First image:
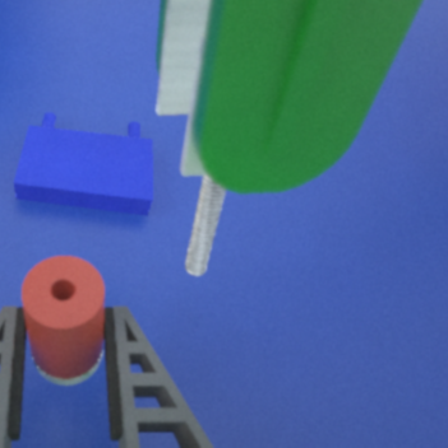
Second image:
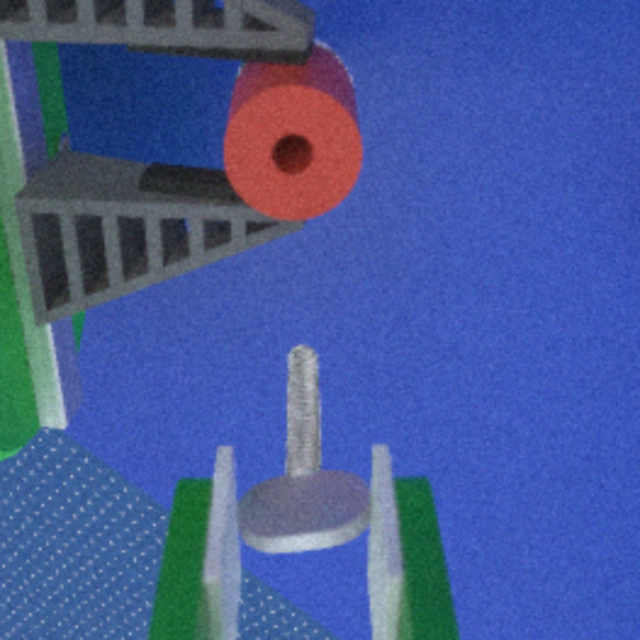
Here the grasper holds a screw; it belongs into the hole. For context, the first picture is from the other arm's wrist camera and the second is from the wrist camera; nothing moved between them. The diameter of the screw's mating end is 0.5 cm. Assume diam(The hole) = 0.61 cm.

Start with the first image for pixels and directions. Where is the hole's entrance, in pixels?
(62, 288)
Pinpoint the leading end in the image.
(195, 268)
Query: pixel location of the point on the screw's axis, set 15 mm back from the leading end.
(205, 224)
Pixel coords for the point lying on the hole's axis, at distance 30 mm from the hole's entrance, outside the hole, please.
(56, 199)
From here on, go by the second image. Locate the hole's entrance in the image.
(292, 155)
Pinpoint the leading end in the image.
(302, 357)
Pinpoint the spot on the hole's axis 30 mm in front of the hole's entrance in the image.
(291, 243)
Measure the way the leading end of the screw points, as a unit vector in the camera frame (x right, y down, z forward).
[-0.01, -0.59, 0.81]
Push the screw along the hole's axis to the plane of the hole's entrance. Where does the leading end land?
(302, 343)
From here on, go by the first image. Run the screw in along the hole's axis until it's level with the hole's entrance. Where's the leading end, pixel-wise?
(192, 278)
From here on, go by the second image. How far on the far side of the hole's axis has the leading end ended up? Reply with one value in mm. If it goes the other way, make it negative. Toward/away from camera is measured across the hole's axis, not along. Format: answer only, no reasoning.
32
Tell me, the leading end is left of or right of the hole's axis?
Right
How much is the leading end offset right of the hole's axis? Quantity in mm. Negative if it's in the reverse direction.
2
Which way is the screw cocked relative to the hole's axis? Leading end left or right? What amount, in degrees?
0°
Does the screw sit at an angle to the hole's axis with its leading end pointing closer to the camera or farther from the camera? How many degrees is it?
0°
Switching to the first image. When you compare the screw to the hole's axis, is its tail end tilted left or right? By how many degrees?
0°
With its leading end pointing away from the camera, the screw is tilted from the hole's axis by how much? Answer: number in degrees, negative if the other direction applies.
0
